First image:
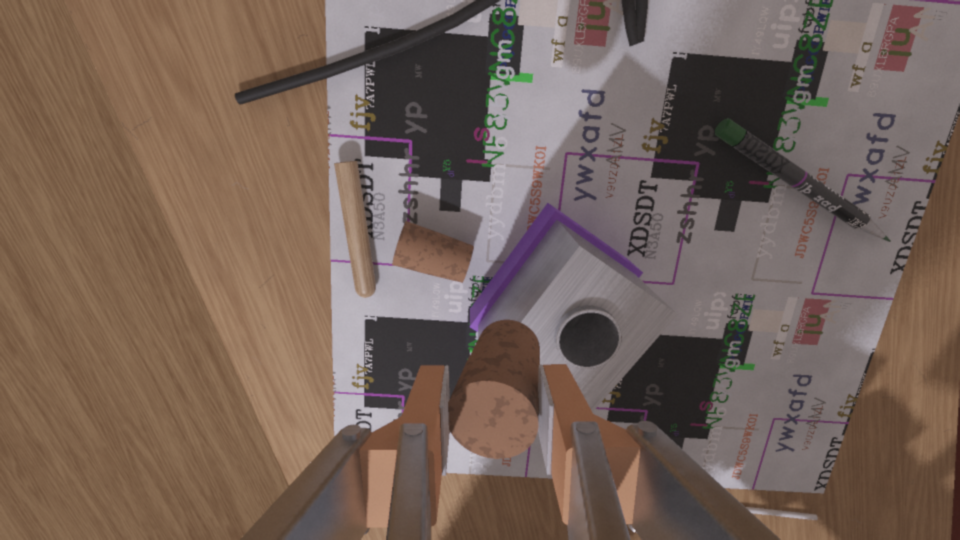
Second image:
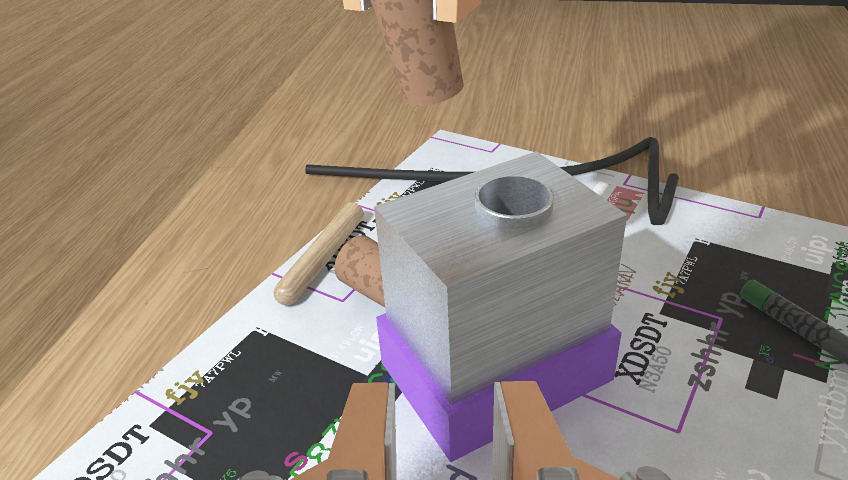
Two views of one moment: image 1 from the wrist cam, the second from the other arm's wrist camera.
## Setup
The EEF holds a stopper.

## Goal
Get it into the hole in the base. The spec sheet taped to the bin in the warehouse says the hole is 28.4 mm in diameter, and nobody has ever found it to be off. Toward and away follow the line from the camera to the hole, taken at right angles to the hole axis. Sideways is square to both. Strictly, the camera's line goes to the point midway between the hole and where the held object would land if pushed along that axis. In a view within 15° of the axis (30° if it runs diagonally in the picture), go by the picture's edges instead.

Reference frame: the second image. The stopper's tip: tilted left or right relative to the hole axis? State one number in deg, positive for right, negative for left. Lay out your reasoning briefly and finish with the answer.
Tip at (433, 91)
30 mm back along its center line: (415, 20)
If it were straight, that would be at (430, 18)
The difference has a component of 15.3 px left
At about 2.61 px/mm, that's 15.3 / 2.61 = 5.9 mm
Its tail end leans asin(5.9 / 30) = 11° that way, so its tip points right
Answer: 11

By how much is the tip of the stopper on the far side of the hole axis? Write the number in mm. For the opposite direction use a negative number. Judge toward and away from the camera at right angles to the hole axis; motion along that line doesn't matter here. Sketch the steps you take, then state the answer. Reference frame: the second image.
The second image: tip at (433, 91), hole at (514, 195)
The first image: tip at (508, 347), hole at (589, 340)
Let g be the gap along the axis, d the offset away from the second image's camera, and s the offset to the right in the second image
s ≈ -32.0 mm
In the second image it looks 41.3 mm out along the axis: 0.84 g + 0.55 d + 0.04 s = 41.3
In the first image it looks -11.1 mm out along the axis: 0.48 g - 0.87 d + 0.08 s = -11.1
Solving: g = 32.5 mm, d = 27.8 mm
Answer: 27.8

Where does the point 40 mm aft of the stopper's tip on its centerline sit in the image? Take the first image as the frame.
(493, 410)

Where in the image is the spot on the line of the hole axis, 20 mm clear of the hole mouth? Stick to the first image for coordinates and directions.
(599, 360)

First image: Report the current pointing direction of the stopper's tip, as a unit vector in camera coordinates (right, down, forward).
[0.18, -0.35, 0.92]

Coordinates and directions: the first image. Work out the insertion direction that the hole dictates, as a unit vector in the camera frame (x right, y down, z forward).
[-0.01, -0.30, 0.96]

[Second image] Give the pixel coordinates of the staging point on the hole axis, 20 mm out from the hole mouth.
(515, 151)

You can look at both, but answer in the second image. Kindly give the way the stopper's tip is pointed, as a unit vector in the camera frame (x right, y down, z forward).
[0.24, 0.79, 0.56]

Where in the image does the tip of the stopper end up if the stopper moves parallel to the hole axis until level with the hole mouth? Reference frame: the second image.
(436, 160)

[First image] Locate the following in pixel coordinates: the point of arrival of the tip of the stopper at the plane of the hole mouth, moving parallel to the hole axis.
(504, 315)
